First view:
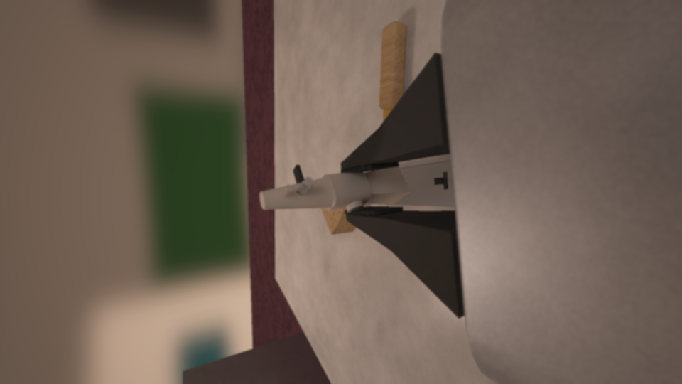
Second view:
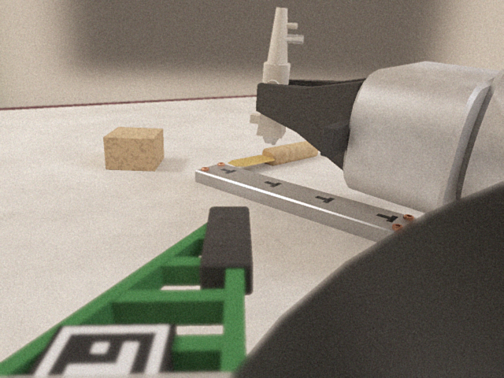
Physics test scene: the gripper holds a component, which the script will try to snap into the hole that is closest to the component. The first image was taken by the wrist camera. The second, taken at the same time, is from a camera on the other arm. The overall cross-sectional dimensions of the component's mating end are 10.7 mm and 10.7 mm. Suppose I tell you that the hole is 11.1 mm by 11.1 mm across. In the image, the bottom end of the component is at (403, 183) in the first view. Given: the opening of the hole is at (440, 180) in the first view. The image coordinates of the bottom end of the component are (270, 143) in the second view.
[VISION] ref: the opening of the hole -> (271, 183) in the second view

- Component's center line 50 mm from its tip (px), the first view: (332, 192)
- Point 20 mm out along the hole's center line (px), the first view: (417, 182)
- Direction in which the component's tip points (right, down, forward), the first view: [0.85, -0.11, 0.52]
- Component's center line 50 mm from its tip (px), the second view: (276, 68)
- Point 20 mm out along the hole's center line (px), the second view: (273, 156)
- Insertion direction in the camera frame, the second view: [-0.04, 0.94, 0.34]
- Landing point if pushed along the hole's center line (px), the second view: (268, 182)
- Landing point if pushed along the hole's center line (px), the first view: (437, 181)
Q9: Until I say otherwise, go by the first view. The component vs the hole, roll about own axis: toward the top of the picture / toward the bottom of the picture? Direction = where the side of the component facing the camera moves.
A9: Up
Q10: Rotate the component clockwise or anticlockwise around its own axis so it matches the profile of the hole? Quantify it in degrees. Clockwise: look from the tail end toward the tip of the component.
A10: Clockwise, 24.9°
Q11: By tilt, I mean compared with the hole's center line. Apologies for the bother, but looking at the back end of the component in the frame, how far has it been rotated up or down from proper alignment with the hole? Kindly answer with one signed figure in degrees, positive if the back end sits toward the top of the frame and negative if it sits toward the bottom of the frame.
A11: -2.3°
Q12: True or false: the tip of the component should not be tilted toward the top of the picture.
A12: True
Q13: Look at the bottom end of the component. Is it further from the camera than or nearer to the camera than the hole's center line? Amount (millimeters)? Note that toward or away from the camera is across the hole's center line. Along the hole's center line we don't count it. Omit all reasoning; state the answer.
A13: Further, 3 mm
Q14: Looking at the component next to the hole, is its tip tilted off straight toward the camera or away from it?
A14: Its tip is tilted off away from the camera.
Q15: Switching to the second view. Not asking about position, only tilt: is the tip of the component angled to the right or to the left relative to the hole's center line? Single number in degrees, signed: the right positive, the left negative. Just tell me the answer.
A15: -1.5
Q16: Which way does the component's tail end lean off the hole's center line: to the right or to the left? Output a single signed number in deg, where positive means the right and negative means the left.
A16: 1.5
